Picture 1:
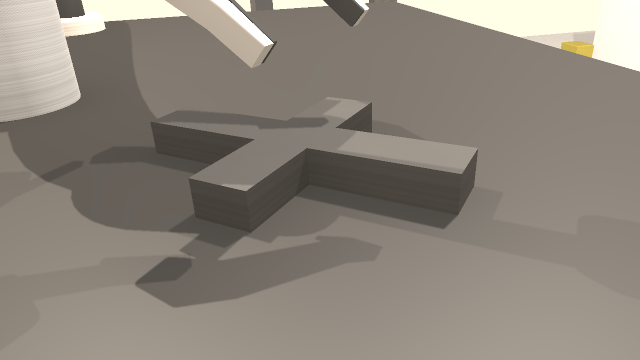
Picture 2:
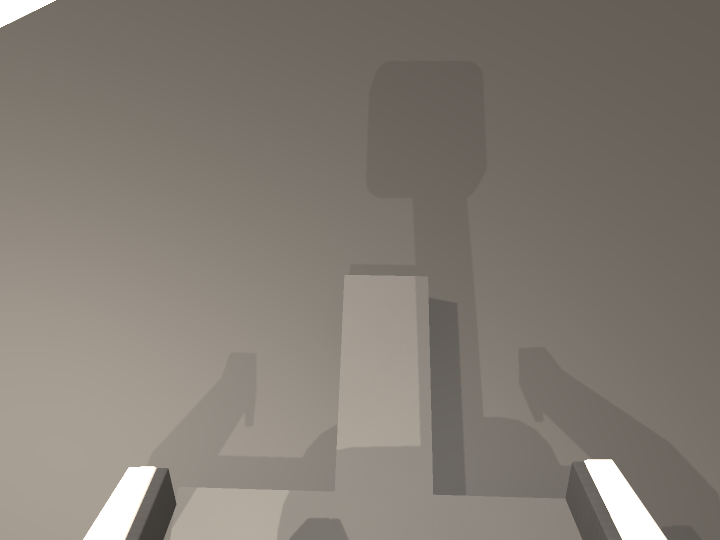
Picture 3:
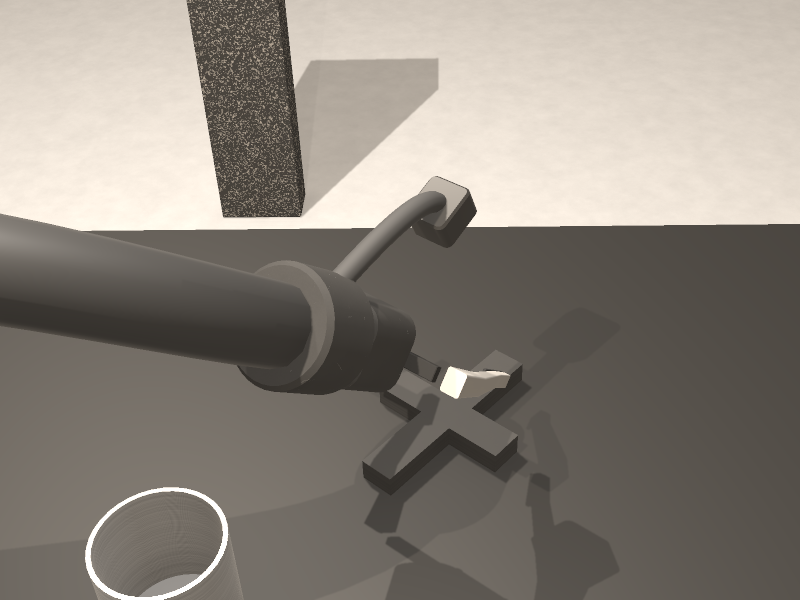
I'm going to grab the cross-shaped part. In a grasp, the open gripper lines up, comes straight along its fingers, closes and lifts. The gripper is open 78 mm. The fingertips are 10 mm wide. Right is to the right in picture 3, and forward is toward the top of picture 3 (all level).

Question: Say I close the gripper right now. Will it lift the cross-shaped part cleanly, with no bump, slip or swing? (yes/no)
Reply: no
